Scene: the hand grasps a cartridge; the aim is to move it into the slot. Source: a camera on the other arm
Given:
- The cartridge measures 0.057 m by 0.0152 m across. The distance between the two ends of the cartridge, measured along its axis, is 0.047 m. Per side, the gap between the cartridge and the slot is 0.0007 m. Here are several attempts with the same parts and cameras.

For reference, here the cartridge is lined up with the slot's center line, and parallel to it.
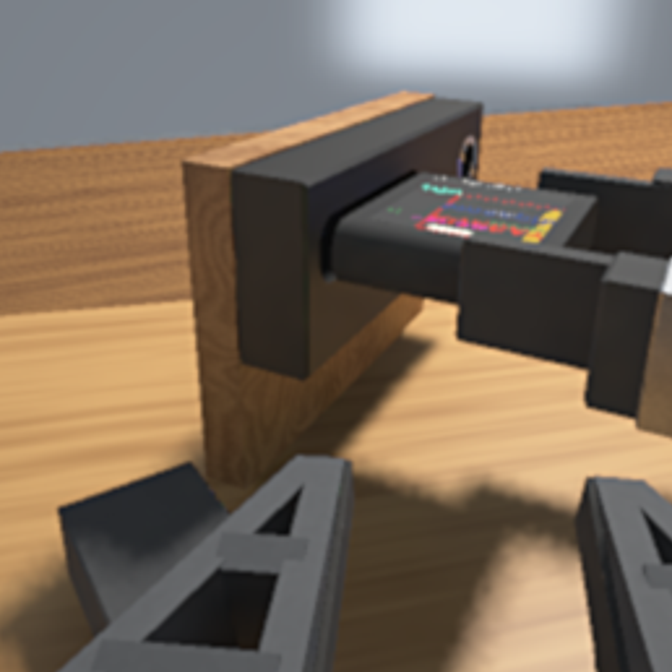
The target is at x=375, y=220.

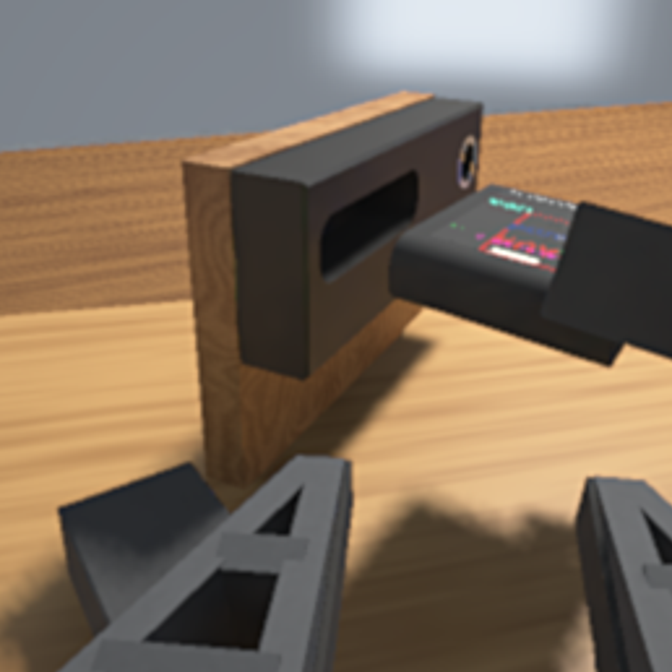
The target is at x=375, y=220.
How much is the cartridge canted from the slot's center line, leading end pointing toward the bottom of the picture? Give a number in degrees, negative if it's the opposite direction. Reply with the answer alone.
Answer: -5
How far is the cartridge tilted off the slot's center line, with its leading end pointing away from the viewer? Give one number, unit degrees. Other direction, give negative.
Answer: +5
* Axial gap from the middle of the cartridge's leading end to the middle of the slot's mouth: 20 mm

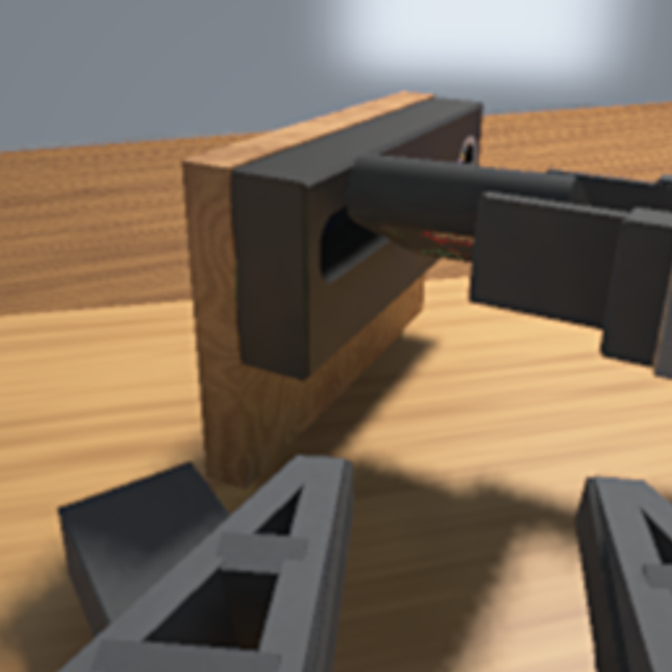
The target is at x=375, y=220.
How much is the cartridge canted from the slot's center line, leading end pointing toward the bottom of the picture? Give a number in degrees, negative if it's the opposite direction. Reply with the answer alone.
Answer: +2
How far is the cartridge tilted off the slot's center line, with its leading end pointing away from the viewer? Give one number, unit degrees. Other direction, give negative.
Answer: 0
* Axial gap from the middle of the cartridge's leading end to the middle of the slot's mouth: 4 mm

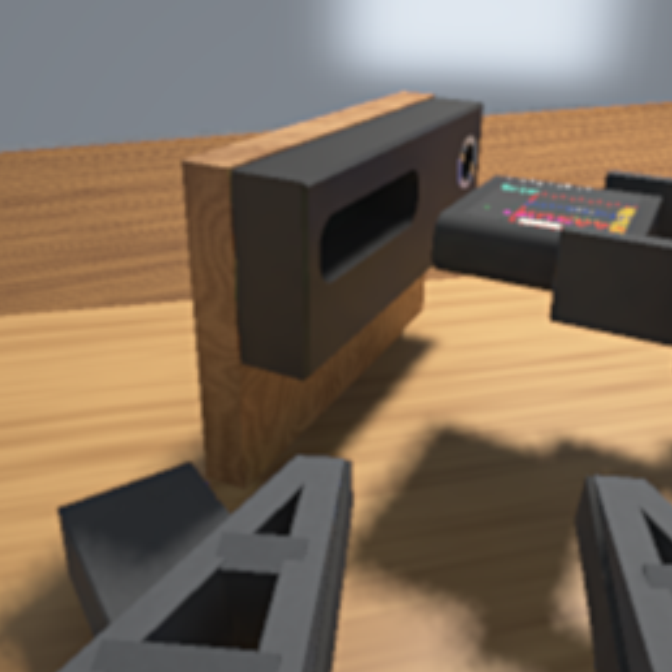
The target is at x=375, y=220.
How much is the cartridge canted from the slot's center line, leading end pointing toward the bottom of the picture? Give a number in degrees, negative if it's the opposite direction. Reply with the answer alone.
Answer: 0
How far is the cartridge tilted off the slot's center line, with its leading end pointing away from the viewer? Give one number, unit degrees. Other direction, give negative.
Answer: 0
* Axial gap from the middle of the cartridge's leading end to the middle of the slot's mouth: 17 mm

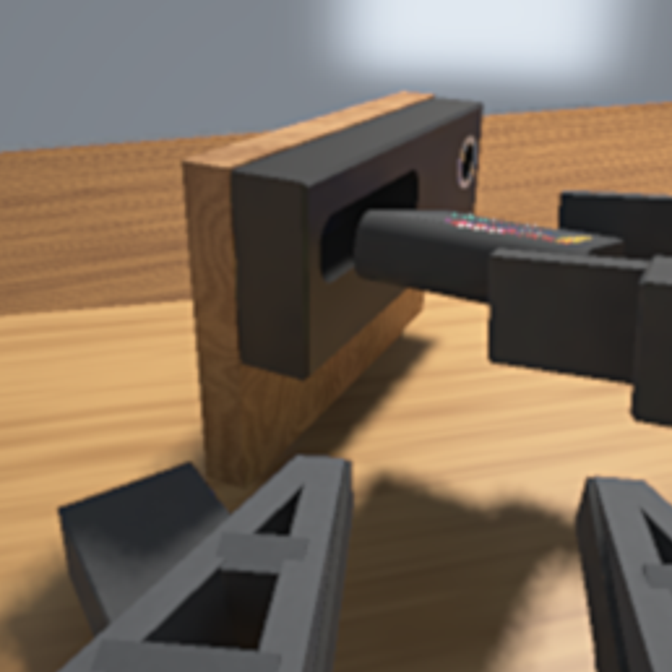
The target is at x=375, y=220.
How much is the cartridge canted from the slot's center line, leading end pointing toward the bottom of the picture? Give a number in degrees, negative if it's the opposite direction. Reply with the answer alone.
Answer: 0
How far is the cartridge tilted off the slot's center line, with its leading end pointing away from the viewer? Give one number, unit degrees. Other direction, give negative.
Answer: +2
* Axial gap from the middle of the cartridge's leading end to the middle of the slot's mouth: 10 mm

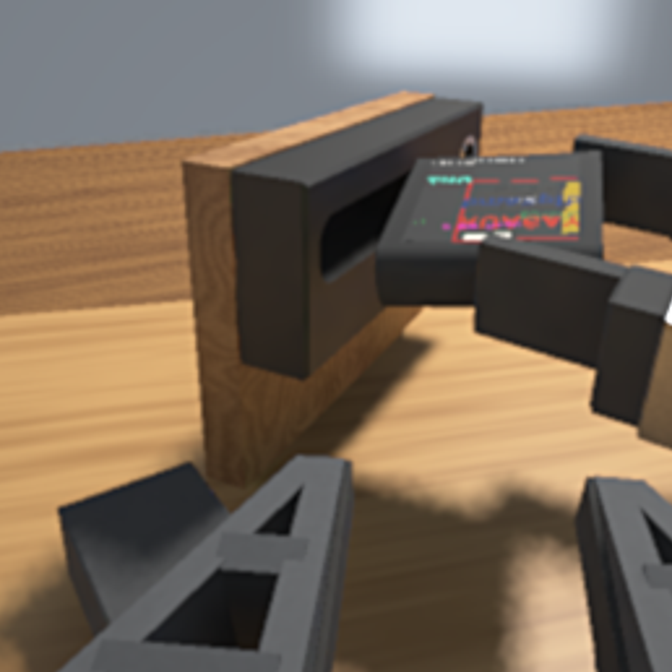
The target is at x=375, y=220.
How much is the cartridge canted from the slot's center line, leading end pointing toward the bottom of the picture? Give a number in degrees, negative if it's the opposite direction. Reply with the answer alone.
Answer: +10
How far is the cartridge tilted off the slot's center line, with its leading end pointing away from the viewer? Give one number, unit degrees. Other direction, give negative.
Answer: -7
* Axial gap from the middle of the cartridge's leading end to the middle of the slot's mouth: 8 mm

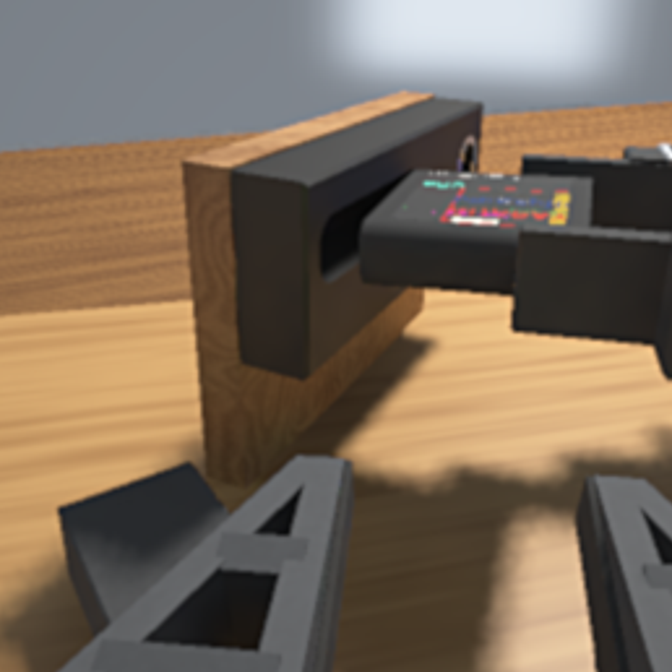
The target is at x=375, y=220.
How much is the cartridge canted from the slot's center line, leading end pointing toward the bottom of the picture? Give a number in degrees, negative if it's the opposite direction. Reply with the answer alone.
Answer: +6
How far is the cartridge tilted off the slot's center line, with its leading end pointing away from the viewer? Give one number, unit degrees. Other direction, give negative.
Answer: -8
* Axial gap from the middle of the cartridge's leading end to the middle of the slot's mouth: 5 mm

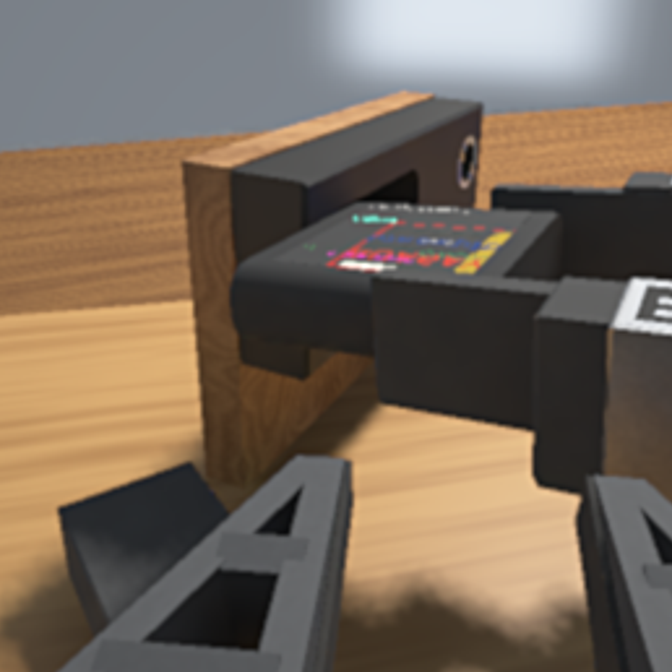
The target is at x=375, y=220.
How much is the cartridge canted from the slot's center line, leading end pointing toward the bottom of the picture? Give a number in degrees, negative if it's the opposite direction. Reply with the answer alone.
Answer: +5
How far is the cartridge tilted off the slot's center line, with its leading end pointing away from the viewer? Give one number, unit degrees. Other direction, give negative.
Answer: +2
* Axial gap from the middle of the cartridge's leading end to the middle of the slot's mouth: 1 mm
